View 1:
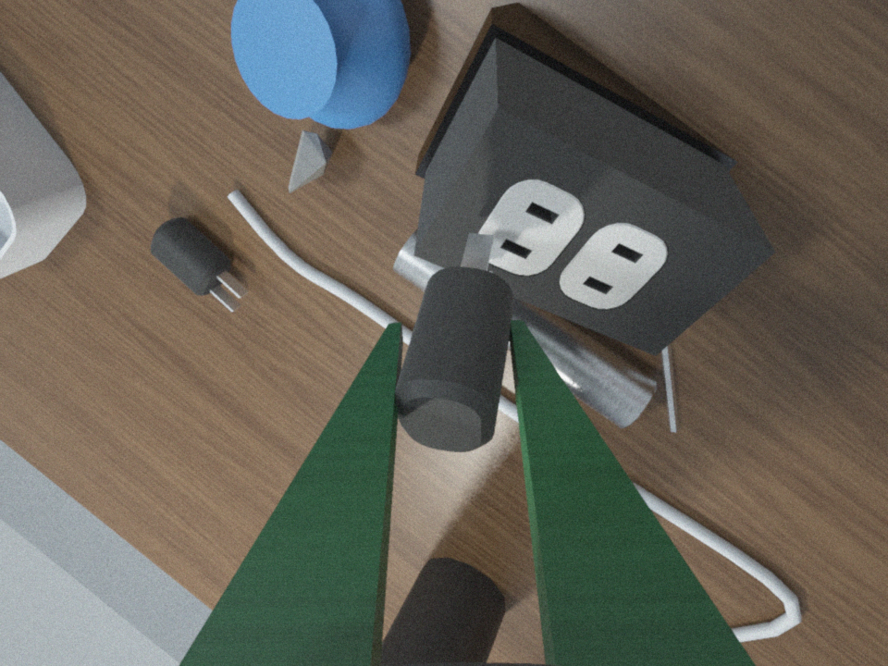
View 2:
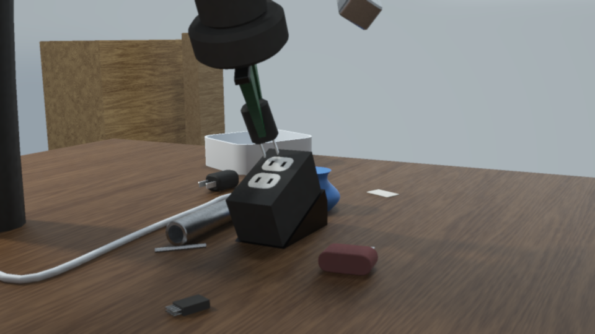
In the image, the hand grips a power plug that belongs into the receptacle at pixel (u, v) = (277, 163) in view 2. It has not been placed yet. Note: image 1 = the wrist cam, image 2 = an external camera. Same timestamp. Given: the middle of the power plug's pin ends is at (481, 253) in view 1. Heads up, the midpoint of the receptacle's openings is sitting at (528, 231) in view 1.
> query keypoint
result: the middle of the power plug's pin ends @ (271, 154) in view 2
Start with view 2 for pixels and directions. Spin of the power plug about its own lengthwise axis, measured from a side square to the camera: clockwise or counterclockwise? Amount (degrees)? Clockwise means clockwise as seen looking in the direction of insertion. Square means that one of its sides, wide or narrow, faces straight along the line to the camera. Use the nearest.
Can't tell exactly from this view: somewhere between 30° clockwise and 0°. I'd look again from closer, or from another side.
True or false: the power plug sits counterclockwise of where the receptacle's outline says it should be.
True.
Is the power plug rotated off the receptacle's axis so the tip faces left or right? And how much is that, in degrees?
4° right
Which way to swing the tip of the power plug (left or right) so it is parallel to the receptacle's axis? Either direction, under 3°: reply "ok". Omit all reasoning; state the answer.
Left
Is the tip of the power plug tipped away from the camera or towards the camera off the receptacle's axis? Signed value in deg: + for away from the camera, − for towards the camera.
-9
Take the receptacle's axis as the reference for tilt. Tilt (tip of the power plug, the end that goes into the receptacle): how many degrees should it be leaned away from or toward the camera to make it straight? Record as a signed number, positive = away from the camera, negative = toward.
9°
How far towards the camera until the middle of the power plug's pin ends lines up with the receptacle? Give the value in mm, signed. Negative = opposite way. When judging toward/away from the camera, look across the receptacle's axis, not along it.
+13
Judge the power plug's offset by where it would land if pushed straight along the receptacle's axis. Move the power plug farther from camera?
No
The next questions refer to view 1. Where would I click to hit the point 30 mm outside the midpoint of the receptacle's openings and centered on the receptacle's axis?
(536, 310)
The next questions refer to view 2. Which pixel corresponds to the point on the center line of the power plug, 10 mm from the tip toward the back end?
(268, 145)
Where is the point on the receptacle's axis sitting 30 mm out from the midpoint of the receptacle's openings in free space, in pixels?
(269, 136)
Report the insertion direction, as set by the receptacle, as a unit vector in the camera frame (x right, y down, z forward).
[0.21, 0.82, 0.53]
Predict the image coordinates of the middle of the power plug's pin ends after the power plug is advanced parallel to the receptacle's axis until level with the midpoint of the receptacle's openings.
(272, 157)
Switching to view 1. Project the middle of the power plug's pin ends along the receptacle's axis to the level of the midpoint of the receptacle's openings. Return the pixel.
(481, 246)
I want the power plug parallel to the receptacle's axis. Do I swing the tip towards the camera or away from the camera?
Away
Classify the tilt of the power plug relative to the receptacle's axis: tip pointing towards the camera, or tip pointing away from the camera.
Towards
